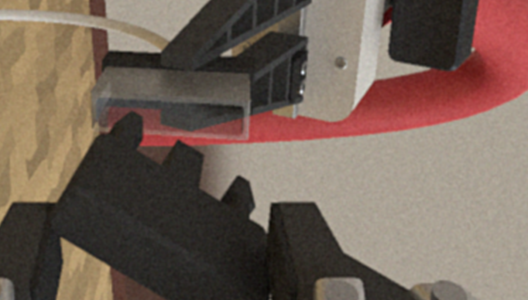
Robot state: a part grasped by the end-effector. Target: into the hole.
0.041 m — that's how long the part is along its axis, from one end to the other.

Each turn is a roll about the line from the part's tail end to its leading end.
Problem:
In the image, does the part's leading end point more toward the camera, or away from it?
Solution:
Away
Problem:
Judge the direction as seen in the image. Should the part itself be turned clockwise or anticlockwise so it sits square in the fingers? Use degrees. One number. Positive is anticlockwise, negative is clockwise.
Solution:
30
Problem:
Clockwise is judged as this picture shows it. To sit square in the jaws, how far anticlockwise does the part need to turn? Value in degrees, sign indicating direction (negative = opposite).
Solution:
30
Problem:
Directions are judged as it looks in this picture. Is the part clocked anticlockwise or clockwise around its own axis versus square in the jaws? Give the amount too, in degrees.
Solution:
Clockwise, 30°
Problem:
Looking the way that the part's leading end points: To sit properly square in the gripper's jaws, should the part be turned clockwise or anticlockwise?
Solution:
Anticlockwise
